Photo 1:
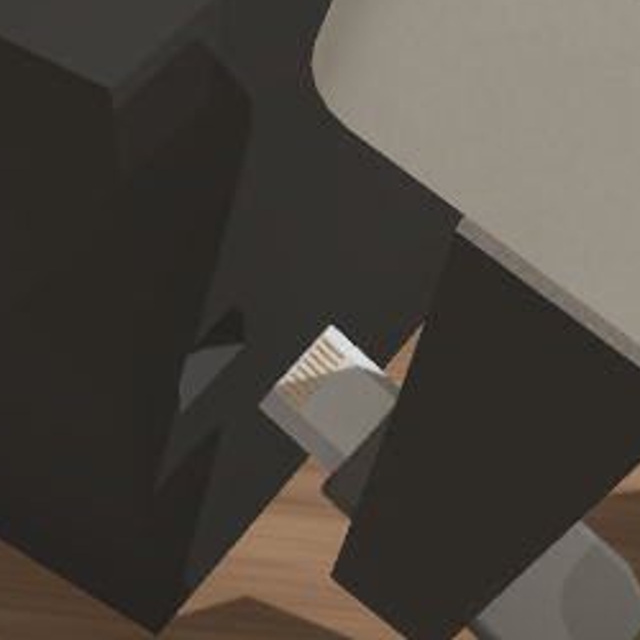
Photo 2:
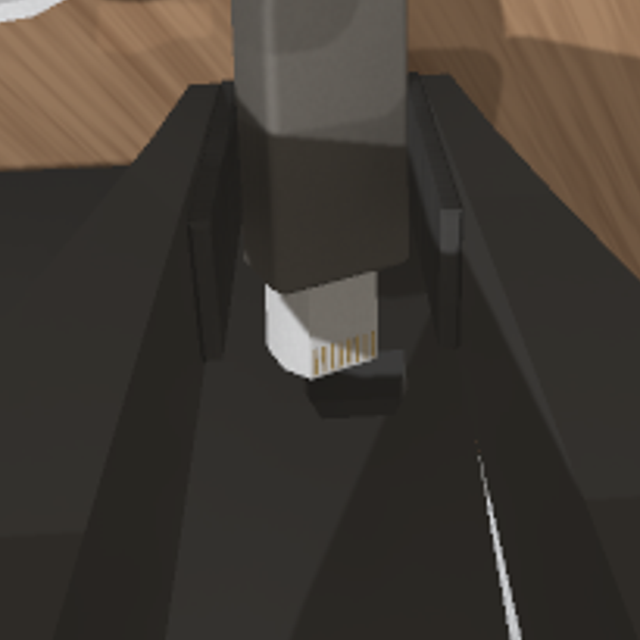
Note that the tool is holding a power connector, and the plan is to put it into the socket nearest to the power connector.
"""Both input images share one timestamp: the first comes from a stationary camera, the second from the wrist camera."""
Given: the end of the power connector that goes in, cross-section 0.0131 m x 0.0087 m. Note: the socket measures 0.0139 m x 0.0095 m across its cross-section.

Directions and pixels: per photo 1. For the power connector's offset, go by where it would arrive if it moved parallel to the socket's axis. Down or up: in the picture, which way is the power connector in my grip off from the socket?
up
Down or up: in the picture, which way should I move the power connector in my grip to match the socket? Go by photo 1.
down
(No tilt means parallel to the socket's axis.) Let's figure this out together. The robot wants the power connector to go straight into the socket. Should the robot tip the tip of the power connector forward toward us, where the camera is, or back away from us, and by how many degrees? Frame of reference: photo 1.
Back away from us, 21 degrees.
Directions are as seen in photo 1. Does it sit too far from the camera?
Yes.
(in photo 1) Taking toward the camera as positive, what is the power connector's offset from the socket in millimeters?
-0.7 mm
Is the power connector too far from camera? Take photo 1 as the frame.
Yes
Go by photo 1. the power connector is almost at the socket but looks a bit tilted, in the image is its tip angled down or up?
its tip is angled up.
